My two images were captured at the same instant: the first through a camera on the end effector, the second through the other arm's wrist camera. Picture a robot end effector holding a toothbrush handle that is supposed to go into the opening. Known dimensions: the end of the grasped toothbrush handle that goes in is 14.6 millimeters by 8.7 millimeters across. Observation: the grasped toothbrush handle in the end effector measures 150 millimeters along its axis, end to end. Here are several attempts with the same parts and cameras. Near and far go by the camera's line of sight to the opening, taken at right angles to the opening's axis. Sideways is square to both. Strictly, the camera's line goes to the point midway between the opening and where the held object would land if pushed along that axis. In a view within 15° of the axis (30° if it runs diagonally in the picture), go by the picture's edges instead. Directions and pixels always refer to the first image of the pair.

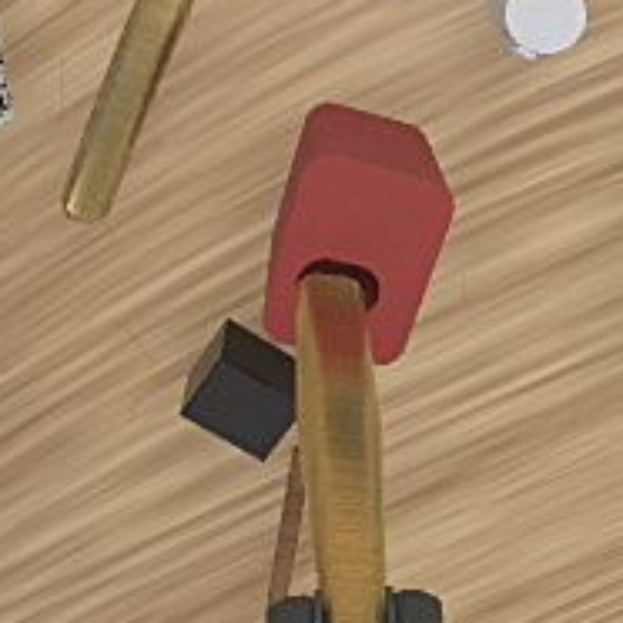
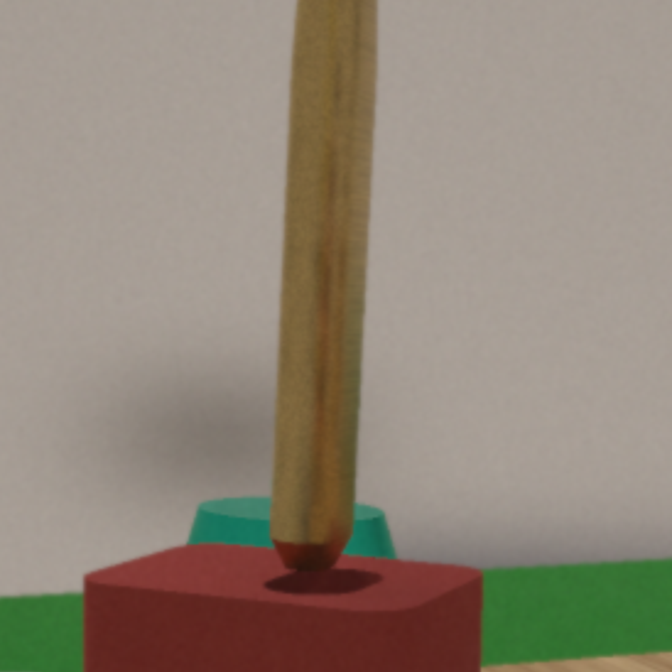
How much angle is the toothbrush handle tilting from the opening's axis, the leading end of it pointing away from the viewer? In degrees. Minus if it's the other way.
-2

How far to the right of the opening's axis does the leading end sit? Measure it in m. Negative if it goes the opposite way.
-0.0020
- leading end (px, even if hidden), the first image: (329, 286)

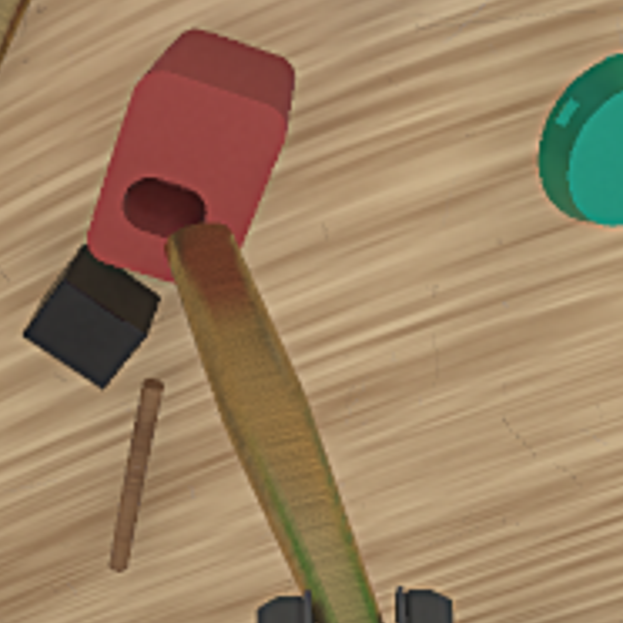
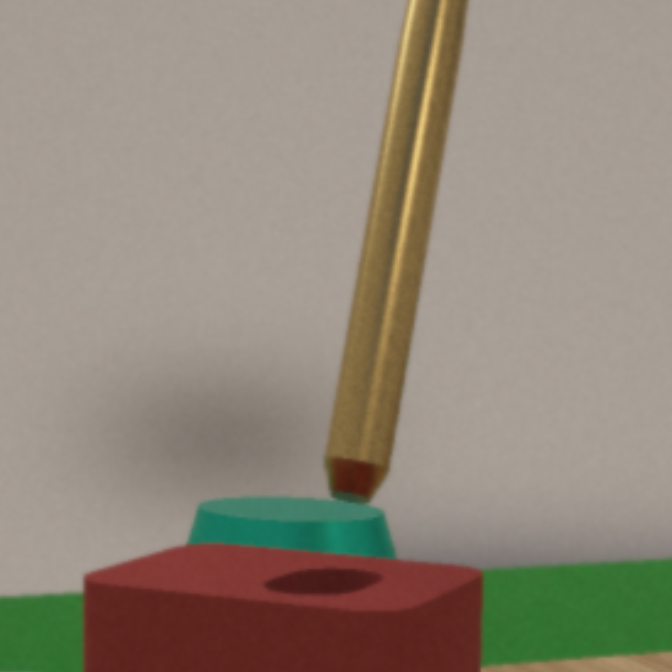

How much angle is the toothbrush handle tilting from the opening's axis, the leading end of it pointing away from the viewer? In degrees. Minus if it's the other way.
-2

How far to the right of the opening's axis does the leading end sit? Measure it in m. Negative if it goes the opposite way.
+0.0083
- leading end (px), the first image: (195, 235)

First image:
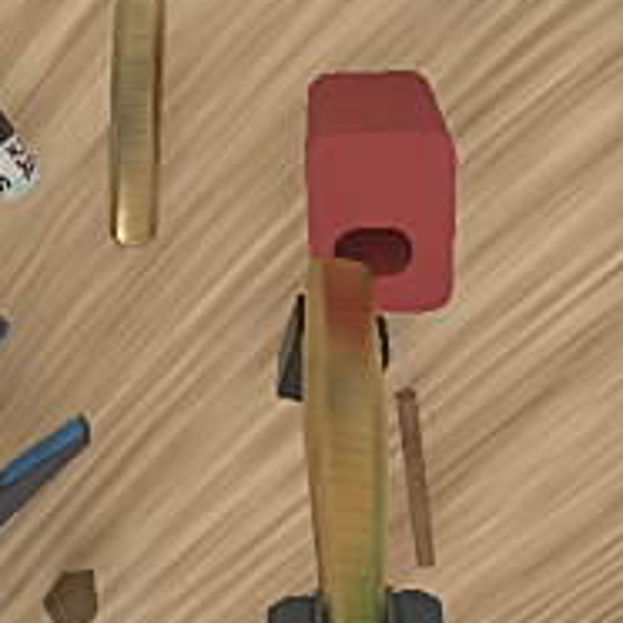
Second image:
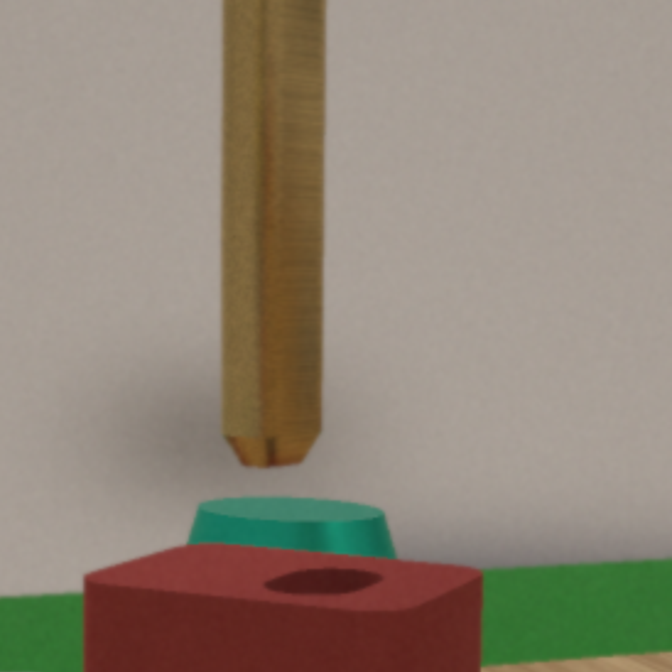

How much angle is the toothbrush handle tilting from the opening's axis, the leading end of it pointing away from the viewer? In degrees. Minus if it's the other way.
0

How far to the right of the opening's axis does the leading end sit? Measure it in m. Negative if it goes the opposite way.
-0.0080
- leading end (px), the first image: (338, 269)

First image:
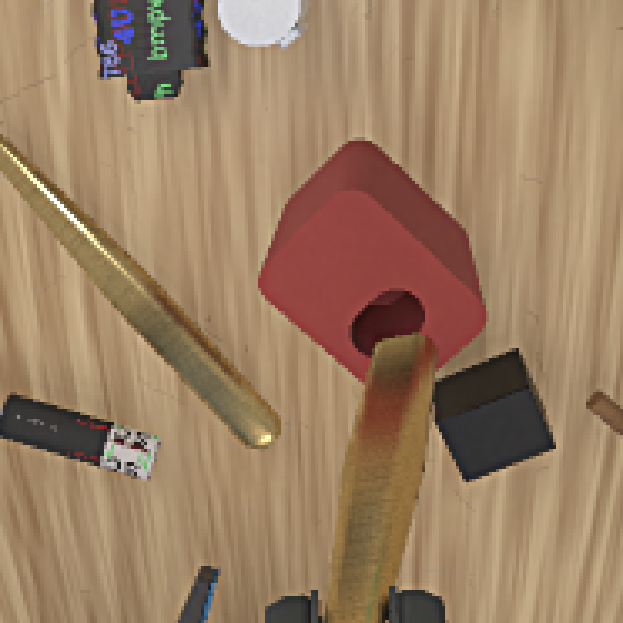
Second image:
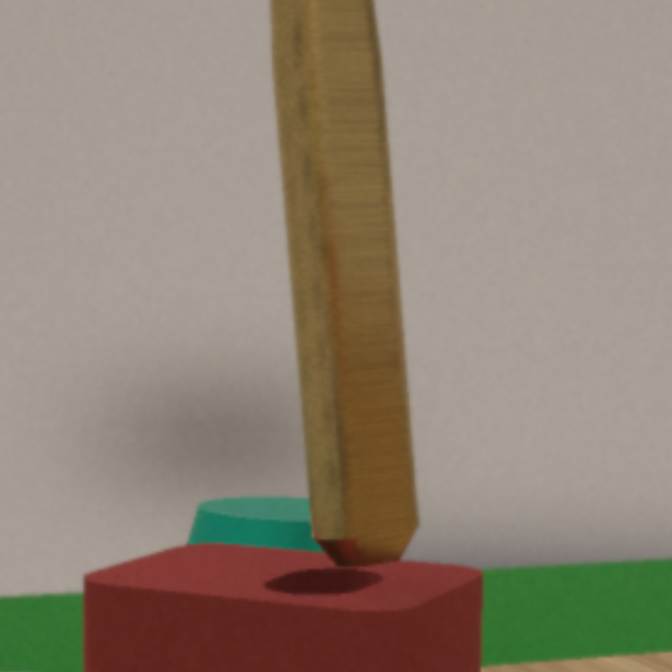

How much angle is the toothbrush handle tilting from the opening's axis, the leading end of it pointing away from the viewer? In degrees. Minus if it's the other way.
+4

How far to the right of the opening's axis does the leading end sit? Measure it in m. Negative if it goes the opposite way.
+0.0041
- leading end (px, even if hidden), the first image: (406, 348)

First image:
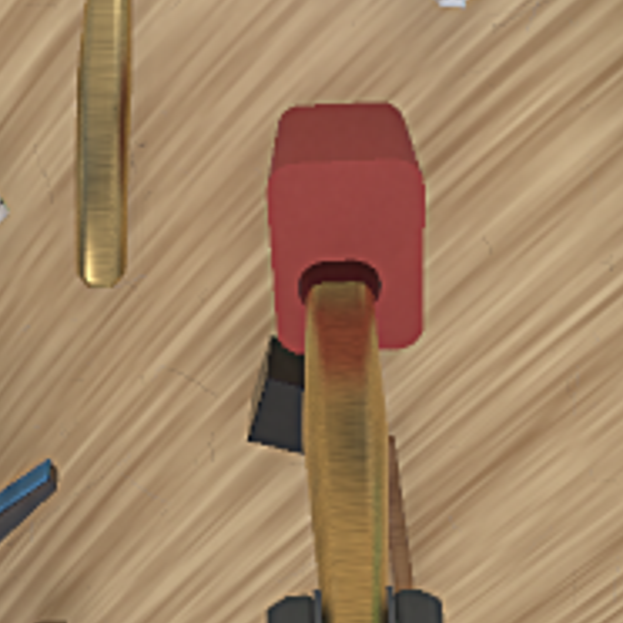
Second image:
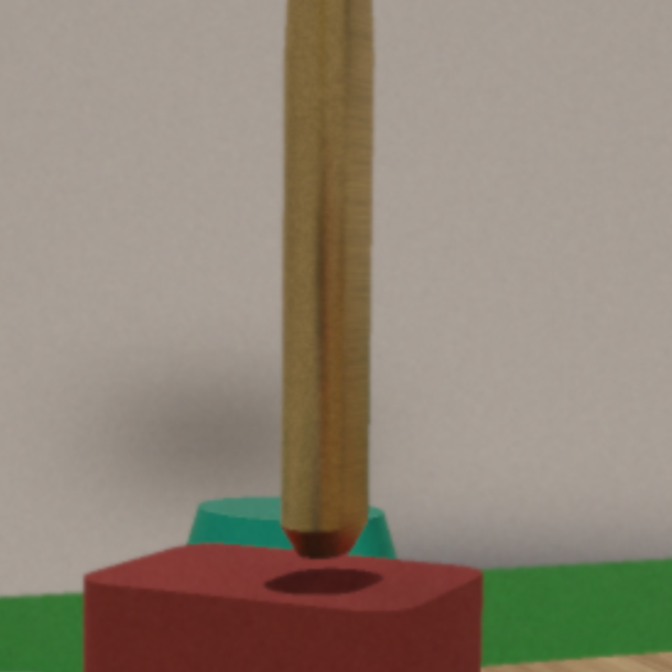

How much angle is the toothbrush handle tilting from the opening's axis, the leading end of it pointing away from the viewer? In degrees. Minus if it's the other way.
0

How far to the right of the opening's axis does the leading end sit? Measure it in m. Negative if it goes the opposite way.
0.0000
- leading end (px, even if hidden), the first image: (339, 293)
